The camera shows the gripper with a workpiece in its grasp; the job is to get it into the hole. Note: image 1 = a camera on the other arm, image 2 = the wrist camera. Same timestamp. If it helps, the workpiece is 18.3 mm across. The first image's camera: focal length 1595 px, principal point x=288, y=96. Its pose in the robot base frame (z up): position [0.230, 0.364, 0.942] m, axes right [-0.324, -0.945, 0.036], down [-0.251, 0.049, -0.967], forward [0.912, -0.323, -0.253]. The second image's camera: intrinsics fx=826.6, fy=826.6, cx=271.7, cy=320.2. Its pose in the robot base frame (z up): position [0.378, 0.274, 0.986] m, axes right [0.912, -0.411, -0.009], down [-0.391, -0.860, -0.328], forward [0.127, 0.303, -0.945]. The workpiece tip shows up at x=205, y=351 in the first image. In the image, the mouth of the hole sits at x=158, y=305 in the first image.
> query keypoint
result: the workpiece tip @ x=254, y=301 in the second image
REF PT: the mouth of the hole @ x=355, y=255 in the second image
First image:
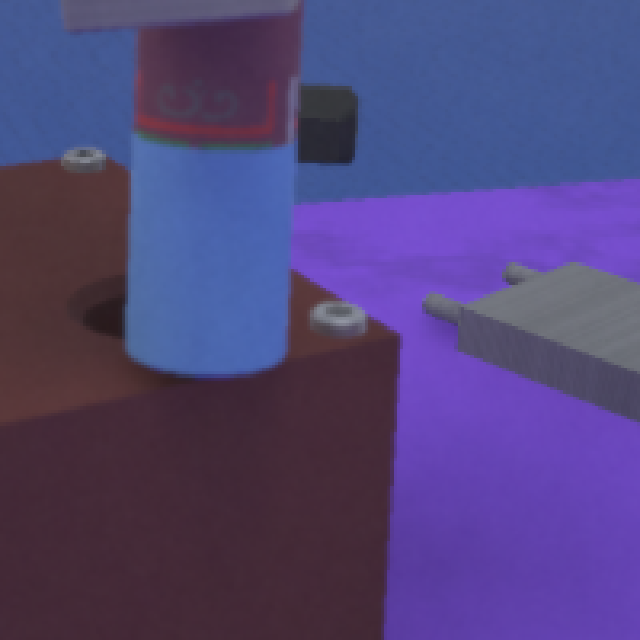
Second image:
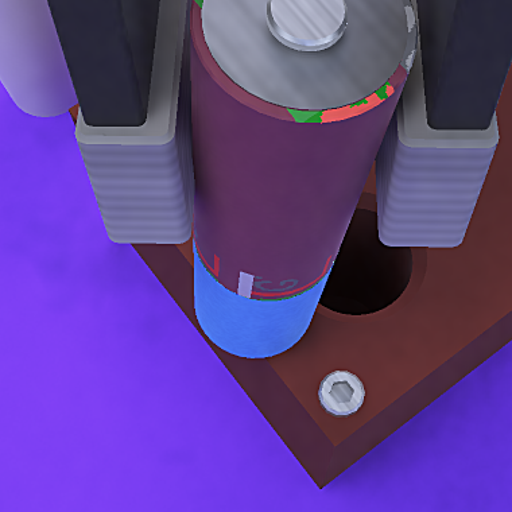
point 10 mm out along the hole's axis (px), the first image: x=159, y=229
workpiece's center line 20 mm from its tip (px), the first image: x=213, y=180
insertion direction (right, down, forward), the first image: [-0.04, 0.97, 0.25]
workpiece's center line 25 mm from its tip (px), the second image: x=266, y=232
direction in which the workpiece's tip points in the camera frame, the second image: [-0.08, 0.32, 0.94]
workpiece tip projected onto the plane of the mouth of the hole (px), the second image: x=254, y=304
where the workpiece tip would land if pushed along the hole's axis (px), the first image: x=205, y=362
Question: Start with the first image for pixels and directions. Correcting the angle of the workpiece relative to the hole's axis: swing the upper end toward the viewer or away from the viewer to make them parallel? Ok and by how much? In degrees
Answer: toward, 5 deg
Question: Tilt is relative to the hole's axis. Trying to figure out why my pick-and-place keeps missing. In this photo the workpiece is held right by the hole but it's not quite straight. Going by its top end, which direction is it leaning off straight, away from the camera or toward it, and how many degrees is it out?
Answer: Away from the camera, 5°
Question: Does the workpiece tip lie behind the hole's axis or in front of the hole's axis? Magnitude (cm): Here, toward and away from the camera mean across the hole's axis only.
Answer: in front, 1.7 cm
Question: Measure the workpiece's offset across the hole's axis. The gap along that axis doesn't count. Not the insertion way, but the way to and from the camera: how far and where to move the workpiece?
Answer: 17 mm farther from the camera
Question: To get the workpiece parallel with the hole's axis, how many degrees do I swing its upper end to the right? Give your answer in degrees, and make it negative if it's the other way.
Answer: -1
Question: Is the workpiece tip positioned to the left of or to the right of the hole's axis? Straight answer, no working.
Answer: right
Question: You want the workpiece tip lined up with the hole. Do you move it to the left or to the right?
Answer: left
